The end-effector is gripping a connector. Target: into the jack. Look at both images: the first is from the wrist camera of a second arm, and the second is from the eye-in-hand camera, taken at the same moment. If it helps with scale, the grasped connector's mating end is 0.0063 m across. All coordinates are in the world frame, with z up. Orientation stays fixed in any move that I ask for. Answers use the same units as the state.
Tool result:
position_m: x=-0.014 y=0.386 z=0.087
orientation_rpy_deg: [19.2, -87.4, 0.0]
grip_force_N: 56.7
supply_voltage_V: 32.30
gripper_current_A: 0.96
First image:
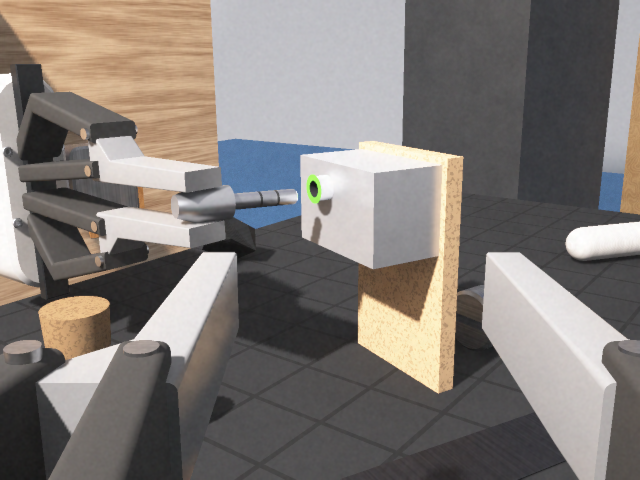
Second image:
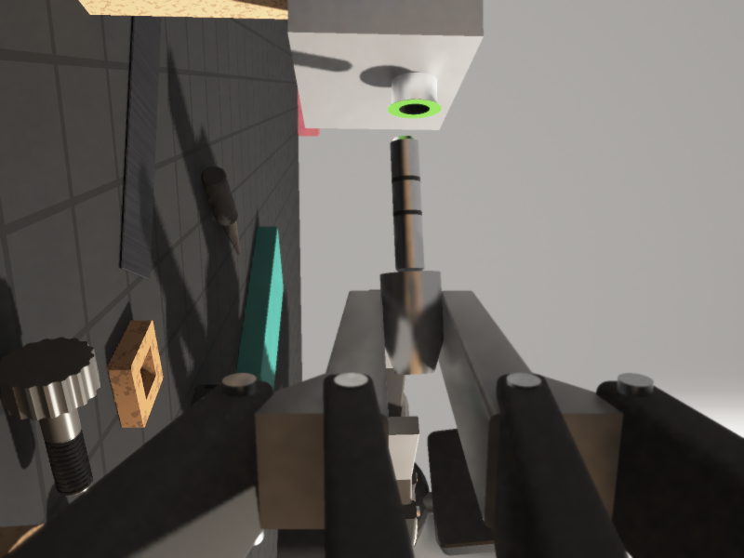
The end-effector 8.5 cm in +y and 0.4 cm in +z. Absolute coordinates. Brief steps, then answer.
Now at x=-0.014 y=0.386 z=0.087
Move by x=0.000 y=0.085 z=0.004
x: -0.014 + 0.000 = -0.014
y: 0.386 + 0.085 = 0.471
z: 0.087 + 0.004 = 0.091
=> x=-0.014 y=0.471 z=0.091
